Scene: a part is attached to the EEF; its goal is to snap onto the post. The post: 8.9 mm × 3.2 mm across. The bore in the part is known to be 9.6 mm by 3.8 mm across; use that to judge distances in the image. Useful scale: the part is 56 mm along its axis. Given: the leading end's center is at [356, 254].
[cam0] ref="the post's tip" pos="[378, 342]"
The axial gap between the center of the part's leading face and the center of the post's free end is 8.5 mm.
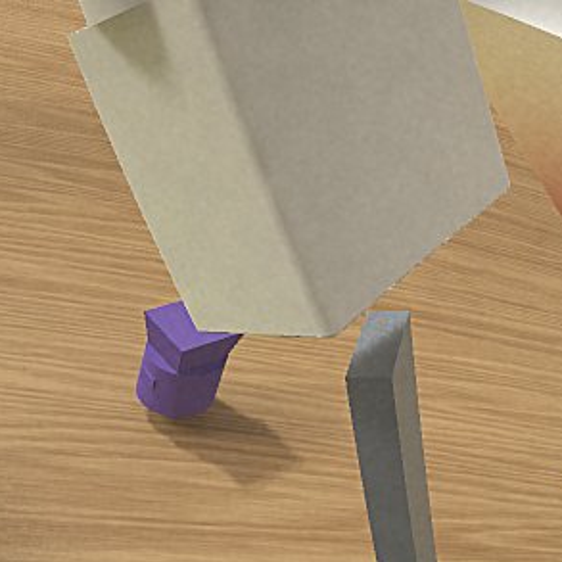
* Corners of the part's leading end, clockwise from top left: [192, 334], [374, 193], [517, 186], [334, 342]
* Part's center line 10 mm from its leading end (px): [302, 106]
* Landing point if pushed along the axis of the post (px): [370, 370]
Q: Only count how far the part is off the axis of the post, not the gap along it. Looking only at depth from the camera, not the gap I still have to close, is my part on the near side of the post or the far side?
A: It's on the near side.
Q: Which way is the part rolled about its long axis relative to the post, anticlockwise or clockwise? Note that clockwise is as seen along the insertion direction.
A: Clockwise
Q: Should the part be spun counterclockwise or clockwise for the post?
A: Counterclockwise
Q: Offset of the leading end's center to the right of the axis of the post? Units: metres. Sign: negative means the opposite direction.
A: -0.0008
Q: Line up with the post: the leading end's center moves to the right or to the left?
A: Right
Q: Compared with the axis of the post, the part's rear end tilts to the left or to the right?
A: Left
